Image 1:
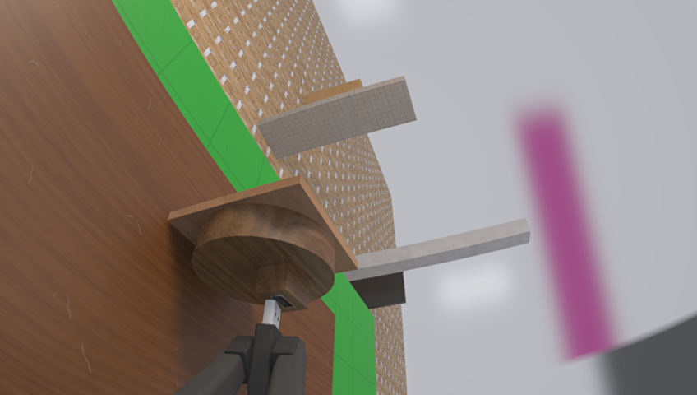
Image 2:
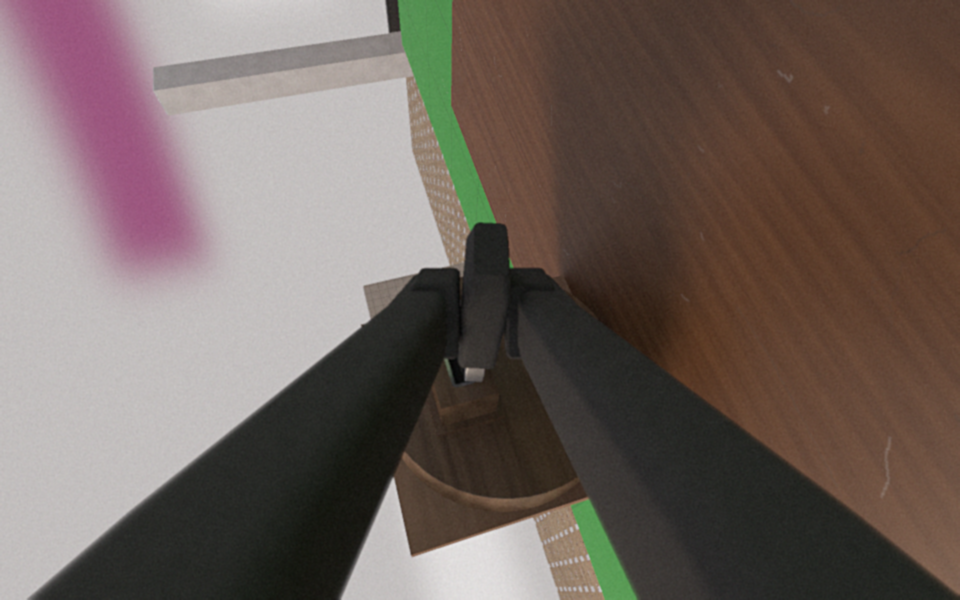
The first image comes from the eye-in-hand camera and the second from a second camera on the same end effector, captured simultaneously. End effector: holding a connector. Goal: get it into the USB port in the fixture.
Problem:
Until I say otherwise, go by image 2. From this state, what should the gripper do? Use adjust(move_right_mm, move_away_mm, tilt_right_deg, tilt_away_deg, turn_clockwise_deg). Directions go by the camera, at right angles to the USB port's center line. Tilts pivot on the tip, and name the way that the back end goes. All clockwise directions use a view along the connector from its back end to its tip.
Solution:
adjust(-4.1, 0.4, -3, -1, -17)
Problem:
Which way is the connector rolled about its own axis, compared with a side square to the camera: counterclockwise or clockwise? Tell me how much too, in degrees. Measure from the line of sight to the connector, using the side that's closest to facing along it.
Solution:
7.6° counterclockwise
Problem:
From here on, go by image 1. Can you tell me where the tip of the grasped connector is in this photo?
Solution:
[273, 304]
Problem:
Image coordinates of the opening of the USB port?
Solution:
[282, 301]
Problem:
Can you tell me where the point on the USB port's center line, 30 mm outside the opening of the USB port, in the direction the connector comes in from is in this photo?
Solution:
[277, 365]
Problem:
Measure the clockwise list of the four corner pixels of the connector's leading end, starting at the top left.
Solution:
[265, 299], [275, 299], [281, 309], [271, 309]
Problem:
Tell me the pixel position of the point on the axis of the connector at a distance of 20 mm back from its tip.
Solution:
[267, 346]
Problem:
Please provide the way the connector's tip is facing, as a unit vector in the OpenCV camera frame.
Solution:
[0.04, -0.77, 0.64]
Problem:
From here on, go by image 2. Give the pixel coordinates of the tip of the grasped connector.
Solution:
[473, 360]
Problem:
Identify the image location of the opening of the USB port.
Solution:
[457, 361]
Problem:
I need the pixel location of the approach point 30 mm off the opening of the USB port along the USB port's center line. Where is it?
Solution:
[457, 300]
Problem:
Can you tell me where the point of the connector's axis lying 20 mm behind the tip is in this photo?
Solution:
[479, 320]
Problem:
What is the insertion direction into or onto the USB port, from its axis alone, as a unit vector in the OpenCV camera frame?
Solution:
[-0.03, 0.53, 0.85]
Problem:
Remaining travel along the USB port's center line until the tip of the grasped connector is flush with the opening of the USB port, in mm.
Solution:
1.7 mm
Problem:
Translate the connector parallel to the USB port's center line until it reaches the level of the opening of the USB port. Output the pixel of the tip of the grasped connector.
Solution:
[473, 363]
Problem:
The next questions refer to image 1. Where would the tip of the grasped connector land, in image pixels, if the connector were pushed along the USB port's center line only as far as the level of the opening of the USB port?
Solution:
[273, 301]
